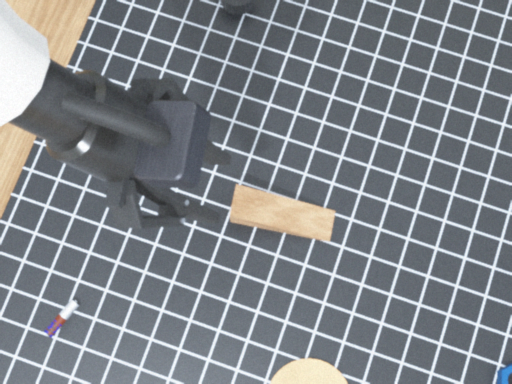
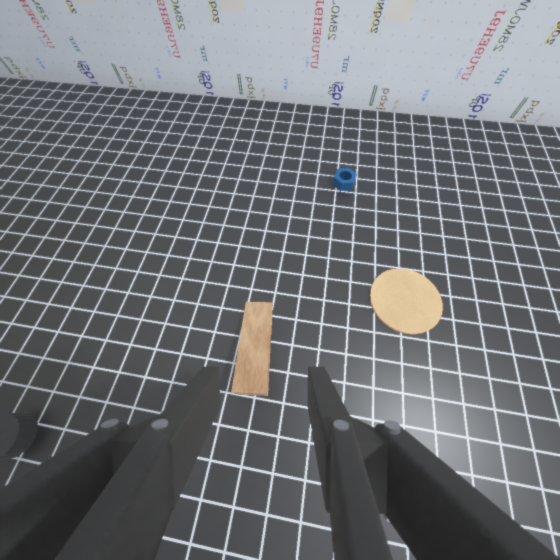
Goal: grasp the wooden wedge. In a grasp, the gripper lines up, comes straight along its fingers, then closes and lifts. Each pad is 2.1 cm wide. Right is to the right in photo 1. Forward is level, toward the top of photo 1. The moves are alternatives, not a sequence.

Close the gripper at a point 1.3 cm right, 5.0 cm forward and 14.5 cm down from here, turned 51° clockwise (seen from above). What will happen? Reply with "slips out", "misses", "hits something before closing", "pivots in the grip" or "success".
misses

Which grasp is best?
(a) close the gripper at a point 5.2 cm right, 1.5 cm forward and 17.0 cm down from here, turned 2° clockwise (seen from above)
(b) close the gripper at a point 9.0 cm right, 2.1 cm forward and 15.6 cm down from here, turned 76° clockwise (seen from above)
(a)

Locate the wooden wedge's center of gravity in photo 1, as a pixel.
(269, 211)
